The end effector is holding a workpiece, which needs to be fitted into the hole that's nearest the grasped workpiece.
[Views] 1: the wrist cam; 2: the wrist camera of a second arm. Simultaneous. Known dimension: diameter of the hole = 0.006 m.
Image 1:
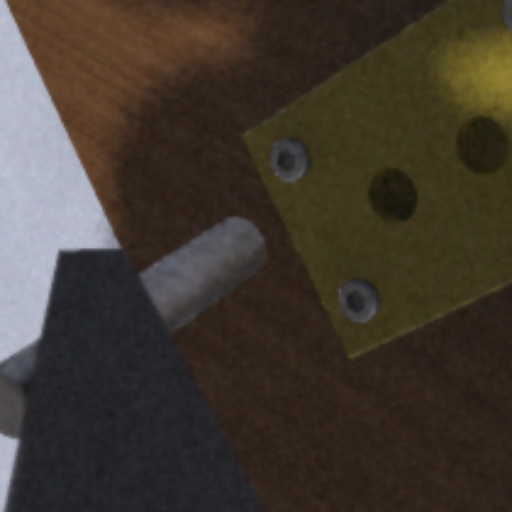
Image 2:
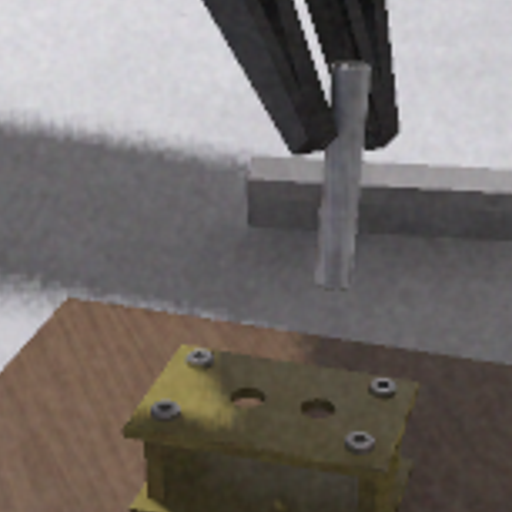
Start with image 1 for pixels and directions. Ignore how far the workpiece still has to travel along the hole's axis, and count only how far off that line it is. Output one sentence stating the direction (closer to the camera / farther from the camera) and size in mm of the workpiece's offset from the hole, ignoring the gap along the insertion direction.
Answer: The workpiece is 2 mm farther from the camera.
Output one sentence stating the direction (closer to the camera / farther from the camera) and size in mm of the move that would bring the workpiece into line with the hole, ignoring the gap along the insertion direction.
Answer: Move it 2 mm closer to the camera.
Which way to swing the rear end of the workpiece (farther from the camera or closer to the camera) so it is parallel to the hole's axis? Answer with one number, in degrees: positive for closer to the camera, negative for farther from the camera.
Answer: 0
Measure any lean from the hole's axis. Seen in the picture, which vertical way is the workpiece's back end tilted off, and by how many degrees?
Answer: Down, 9°
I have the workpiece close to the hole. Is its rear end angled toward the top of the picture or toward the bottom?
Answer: Bottom
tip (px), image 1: (242, 244)
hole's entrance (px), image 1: (392, 195)
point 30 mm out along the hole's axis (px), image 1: (223, 258)
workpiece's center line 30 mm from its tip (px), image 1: (32, 386)
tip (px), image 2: (332, 284)
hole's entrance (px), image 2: (317, 408)
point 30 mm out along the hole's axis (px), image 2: (321, 246)
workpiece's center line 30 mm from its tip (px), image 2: (349, 88)
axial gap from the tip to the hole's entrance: 24 mm
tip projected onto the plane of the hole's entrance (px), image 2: (328, 413)
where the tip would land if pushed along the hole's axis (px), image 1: (374, 196)
